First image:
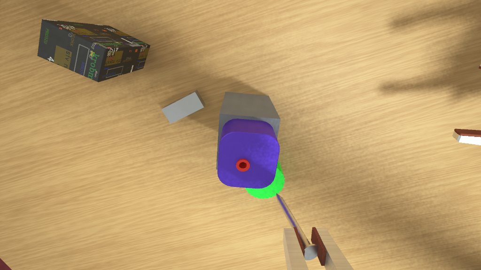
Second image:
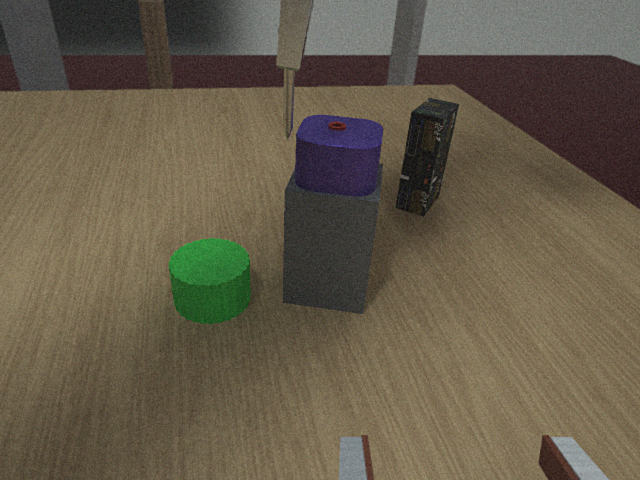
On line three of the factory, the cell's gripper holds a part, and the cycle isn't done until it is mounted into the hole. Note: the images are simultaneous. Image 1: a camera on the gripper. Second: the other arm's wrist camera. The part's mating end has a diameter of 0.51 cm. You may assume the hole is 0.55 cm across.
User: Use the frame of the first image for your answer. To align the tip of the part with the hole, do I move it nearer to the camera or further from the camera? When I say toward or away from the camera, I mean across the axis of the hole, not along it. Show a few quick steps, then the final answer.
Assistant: The first image: tip at [276, 193], hole at [242, 165]
The second image: tip at [287, 139], hole at [337, 124]
Let g be the gap along the axis, d the offset away from the first image's camera, and s the offset to the right in the first image
s ≈ 22.2 mm
In the first image it looks 22.5 mm out along the axis: 0.51 g + 0.85 d - 0.11 s = 22.5
In the second image it looks -9.1 mm out along the axis: 0.94 g - 0.05 d - 0.35 s = -9.1
Solving: g = 0.1 mm, d = 29.3 mm
So: nearer
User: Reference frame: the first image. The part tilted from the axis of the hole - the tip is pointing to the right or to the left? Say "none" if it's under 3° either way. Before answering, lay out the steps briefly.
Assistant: Tip at [276, 193]
50 mm back along its center line: [305, 244]
If it were straight, that would be at [289, 247]
The difference has a component of 16.9 px to the right
At about 1.72 px/mm, that's 16.9 / 1.72 = 9.8 mm
Its back end leans asin(9.8 / 50) = 11° that way, so its tip points to the left
So: left
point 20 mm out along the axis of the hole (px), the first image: [243, 181]
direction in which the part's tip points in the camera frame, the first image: [-0.20, -0.36, 0.91]
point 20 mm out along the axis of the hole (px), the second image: [340, 89]
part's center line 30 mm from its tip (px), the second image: [289, 85]
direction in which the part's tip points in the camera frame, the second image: [-0.07, 0.70, 0.71]
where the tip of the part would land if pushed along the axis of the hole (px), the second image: [287, 139]
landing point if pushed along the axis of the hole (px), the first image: [276, 193]
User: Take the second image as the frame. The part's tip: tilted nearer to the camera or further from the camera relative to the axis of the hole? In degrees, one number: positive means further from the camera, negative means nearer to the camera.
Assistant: 11
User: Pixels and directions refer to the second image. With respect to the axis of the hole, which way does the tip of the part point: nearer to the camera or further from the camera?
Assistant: further
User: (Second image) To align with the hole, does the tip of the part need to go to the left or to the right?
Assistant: right
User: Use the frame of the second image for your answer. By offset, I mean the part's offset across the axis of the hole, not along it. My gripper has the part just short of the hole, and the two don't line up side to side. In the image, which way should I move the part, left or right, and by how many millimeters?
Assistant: Right, 26.6 mm
